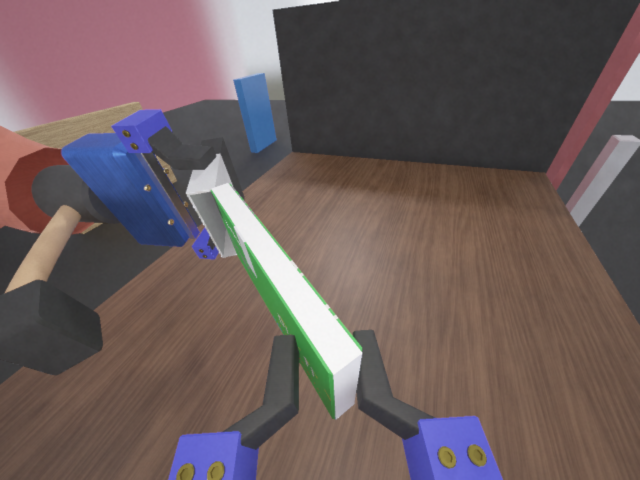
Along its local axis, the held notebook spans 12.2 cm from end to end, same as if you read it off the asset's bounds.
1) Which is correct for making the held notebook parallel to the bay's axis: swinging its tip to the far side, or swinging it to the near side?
Near side

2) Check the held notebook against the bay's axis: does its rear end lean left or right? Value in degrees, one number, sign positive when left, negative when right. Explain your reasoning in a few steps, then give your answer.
Tip at [233, 222]
50 mm back along its center line: [264, 268]
If it were straight, that would be at [230, 283]
The difference has a component of 32.0 px right
At about 1.93 px/mm, that's 32.0 / 1.93 = 16.6 mm
Its rear end leans asin(16.6 / 50) = 19° that way, so its tip points left
Final answer: -19

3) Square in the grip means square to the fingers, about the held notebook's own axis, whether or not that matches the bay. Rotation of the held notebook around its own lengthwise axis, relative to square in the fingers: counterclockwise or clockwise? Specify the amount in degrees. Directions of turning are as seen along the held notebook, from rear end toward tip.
1° counterclockwise

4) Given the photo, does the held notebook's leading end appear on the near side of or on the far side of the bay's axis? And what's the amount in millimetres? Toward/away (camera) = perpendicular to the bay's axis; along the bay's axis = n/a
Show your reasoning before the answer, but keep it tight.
Tip at [233, 222], bay at [218, 227]
Gap along the axis ≈ 5.1 mm
Pushed straight in, it lands at [233, 217]
Its miss has a component of 11.4 px to the near side
Scale that way ≈ 1.1 px/mm
Offset = 11.4 / 1.1 = 10.4 mm
Final answer: 10.4 mm to the near side

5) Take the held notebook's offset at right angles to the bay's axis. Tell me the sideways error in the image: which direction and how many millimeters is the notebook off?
Right, 9.1 mm
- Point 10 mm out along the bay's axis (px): [217, 237]
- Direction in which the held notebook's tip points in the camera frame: [-0.55, -0.55, 0.63]
